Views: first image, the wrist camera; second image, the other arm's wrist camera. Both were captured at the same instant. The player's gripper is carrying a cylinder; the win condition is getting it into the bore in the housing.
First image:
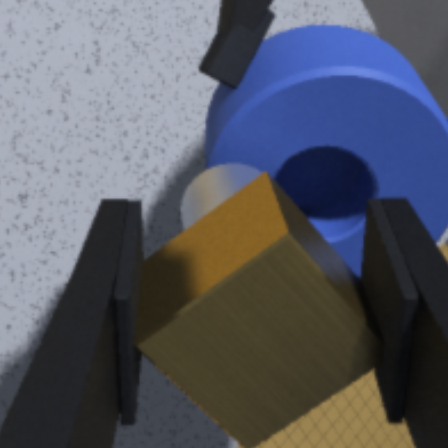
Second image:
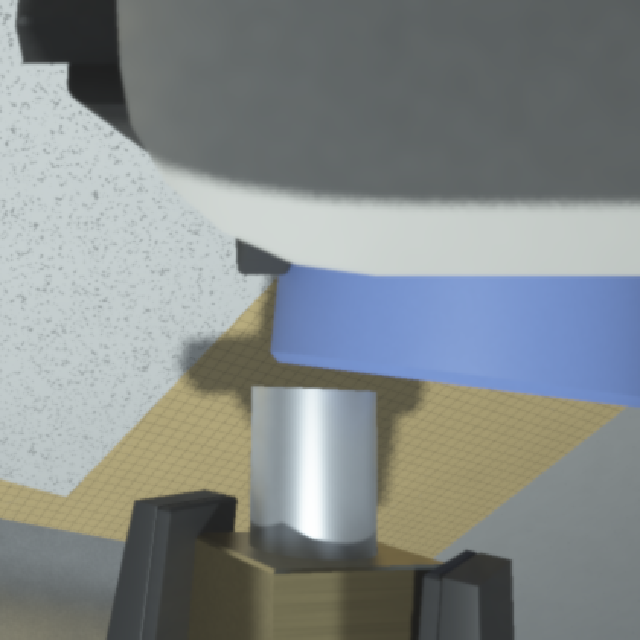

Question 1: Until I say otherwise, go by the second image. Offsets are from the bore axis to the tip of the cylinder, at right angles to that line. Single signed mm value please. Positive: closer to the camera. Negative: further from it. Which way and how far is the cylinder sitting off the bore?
-6.1
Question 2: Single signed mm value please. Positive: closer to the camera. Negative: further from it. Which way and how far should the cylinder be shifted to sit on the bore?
6.1
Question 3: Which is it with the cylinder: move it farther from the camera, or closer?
Move it closer to the camera, 6.1 mm.
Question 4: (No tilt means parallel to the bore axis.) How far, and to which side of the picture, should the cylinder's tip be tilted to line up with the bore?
5° to the right
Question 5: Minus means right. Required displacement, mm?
-17.3 mm
